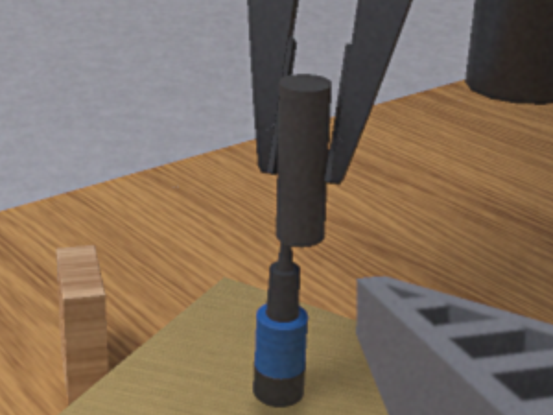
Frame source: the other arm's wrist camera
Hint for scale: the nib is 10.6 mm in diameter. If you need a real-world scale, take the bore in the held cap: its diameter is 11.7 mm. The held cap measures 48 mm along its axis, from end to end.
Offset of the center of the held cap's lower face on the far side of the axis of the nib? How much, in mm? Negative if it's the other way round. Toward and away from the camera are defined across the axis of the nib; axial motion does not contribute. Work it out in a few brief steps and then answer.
Leading end at (300, 236), nib at (286, 236)
Gap along the axis ≈ 4.2 mm
Pushed straight on, it lands at (299, 248)
Its miss has a component of 11.3 px towards the camera
Scale that way ≈ 1.61 px/mm
Offset = 11.3 / 1.61 = 7.0 mm
=> -7.0
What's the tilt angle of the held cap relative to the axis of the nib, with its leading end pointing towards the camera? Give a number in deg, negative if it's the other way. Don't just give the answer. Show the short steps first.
If it were straight, the held cap would be seen about 62° from end-on
It's seen about 61° from end-on
Its tail end leans 62 - 61 = 1° towards the camera, so its leading end points away from the camera
=> -1
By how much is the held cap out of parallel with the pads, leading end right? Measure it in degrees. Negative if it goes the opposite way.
3
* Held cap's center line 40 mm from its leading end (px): (304, 108)
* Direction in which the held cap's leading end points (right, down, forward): [-0.01, 0.92, 0.38]
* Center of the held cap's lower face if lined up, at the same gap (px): (287, 224)
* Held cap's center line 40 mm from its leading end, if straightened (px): (307, 108)
